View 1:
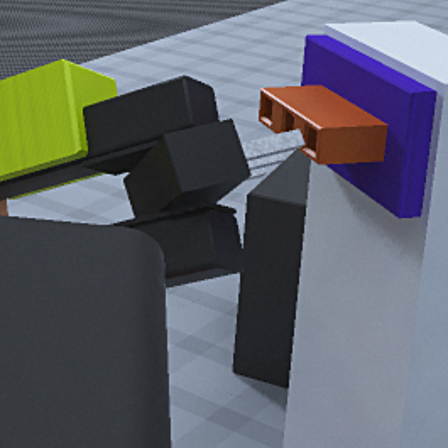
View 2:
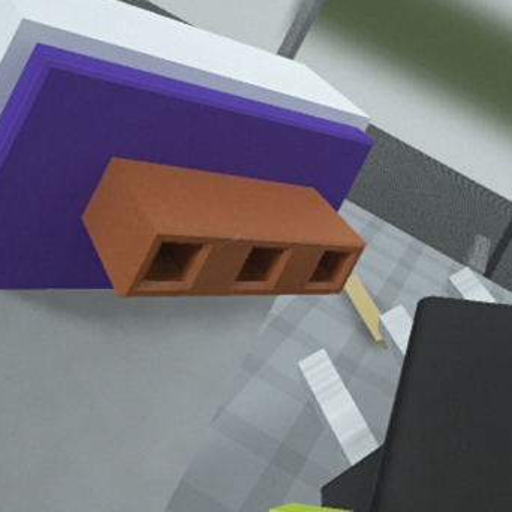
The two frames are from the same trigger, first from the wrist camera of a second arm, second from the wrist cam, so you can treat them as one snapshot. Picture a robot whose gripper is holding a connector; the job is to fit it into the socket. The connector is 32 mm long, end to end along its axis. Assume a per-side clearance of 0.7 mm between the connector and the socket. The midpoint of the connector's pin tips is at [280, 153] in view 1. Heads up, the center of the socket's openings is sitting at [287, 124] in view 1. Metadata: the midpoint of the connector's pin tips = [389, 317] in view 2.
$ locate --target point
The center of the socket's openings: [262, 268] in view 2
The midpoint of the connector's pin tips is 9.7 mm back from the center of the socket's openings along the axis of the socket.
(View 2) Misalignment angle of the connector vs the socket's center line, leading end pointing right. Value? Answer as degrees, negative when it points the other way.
6
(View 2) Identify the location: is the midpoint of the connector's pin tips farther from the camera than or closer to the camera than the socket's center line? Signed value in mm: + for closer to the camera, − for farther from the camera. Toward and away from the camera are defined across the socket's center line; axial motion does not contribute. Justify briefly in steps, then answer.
View 2: leading end at [389, 317], socket at [262, 268]
View 1: leading end at [280, 153], socket at [287, 124]
Let g be the gap along the axis, d the offset away from view 2's camera, and s the offset to the right in view 2
s ≈ 8.5 mm
In view 2 it looks 16.7 mm out along the axis: 0.74 g + 0.67 d - 0.04 s = 16.7
In view 1 it looks 2.0 mm out along the axis: 0.9 g - 0.26 d - 0.35 s = 2.0
Solving: g = 9.8 mm, d = 14.7 mm
Answer: -14.7
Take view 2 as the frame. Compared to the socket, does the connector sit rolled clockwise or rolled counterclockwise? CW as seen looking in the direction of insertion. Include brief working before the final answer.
Across its leading end, its midline runs from [298, 370] to [465, 273]
Matched to the socket, that would run from [315, 325] to [446, 311]
So it's rolled about 36° counterclockwise
Answer: Counterclockwise
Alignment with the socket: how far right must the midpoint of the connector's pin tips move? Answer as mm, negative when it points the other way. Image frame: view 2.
-8.5
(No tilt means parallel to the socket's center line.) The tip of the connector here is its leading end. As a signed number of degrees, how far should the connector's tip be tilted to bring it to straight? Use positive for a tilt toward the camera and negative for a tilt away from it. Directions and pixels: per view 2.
-7°
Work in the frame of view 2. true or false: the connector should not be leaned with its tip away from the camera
false
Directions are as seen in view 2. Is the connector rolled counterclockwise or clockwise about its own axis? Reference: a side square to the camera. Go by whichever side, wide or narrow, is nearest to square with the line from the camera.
Clockwise
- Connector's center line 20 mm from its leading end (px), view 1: [199, 173]
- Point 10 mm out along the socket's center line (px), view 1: [249, 126]
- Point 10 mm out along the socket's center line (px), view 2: [298, 317]
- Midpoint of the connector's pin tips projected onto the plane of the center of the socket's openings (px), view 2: [353, 276]
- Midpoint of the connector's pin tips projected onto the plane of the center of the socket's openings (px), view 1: [319, 151]
